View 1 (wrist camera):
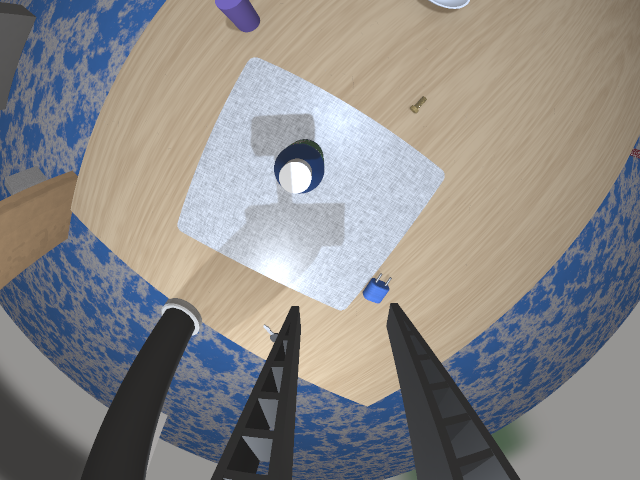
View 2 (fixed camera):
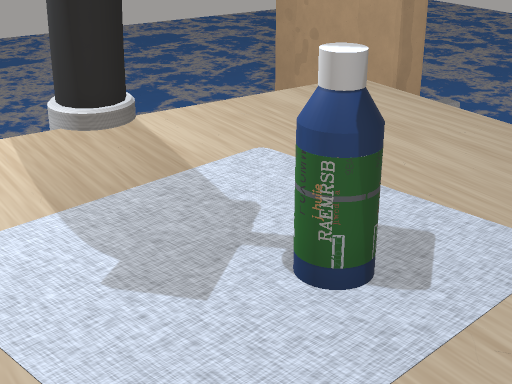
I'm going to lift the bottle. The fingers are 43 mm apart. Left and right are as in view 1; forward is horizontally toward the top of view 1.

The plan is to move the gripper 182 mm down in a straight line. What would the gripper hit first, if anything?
Nothing
